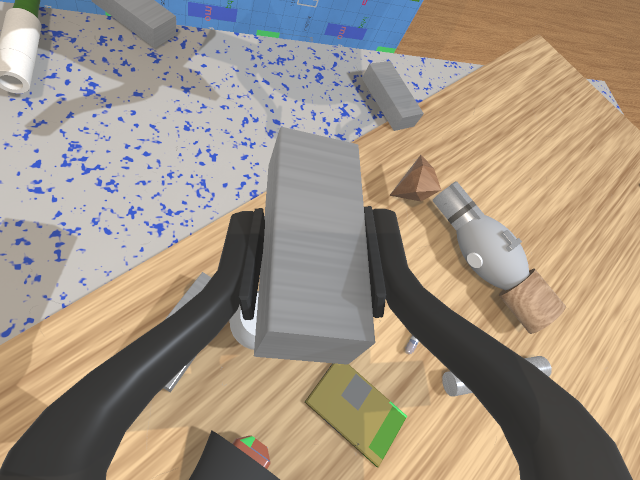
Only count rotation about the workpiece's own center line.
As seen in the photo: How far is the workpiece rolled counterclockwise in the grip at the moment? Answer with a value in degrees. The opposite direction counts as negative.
-18.4
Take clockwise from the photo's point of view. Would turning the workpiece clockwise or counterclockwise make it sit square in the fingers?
Counterclockwise
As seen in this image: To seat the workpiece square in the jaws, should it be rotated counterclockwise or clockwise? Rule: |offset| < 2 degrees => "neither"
Counterclockwise
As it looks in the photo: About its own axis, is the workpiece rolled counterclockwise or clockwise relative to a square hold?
Clockwise
